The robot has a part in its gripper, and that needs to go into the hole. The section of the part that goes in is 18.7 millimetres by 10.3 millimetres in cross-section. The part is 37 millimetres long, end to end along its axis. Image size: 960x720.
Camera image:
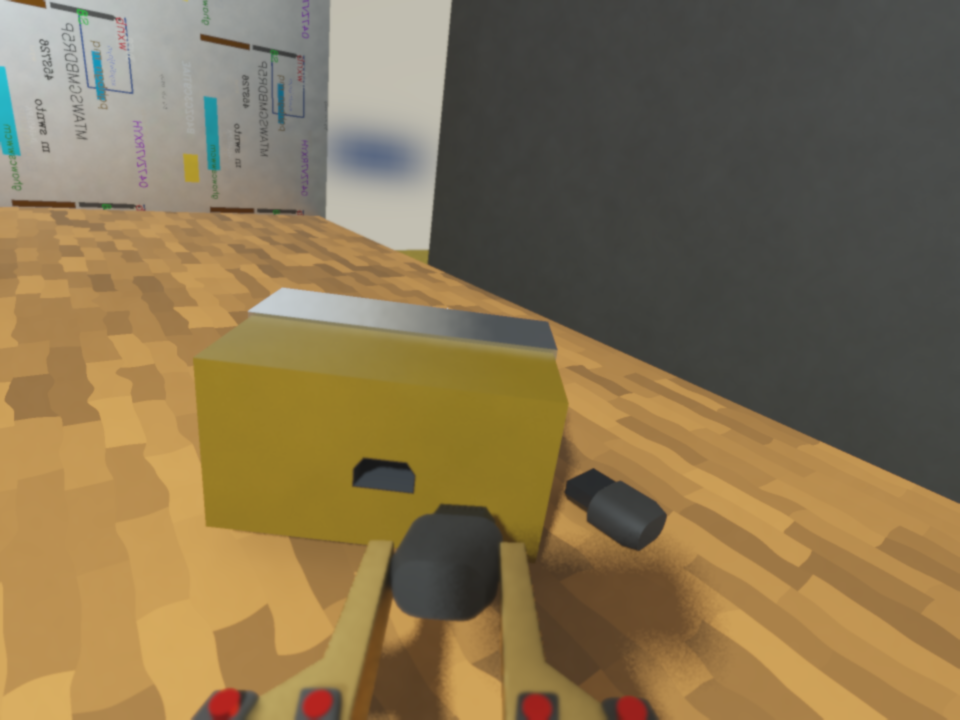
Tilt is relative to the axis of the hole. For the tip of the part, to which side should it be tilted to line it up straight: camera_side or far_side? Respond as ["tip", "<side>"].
["tip", "camera_side"]
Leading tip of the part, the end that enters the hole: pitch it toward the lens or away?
Toward the lens
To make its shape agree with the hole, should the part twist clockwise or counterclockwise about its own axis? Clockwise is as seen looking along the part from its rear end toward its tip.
Clockwise
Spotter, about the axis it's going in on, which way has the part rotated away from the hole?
Counterclockwise
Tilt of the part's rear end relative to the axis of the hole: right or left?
Left
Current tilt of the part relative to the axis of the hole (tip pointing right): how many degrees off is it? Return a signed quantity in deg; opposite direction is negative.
8
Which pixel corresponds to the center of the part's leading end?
(462, 522)
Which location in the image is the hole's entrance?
(384, 475)
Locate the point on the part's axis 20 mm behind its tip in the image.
(451, 554)
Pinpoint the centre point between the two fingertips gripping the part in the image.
(447, 563)
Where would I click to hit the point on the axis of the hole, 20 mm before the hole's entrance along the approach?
(371, 515)
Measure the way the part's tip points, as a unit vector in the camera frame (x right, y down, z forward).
[0.11, -0.10, 0.99]
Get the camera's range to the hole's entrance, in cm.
17.5 cm
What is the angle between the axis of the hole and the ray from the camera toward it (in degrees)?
35°
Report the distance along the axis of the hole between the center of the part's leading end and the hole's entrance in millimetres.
17.9 mm
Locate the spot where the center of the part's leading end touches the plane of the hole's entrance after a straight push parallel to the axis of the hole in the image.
(465, 485)
